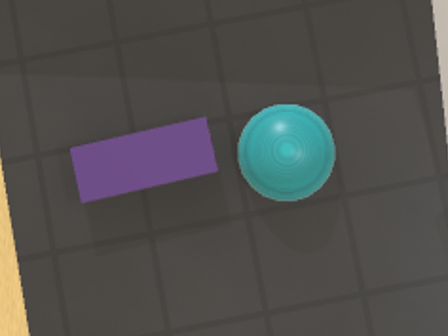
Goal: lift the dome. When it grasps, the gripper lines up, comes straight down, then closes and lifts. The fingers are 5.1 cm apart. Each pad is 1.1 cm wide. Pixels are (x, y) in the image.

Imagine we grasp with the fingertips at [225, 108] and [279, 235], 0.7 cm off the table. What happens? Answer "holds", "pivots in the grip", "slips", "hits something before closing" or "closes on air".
slips
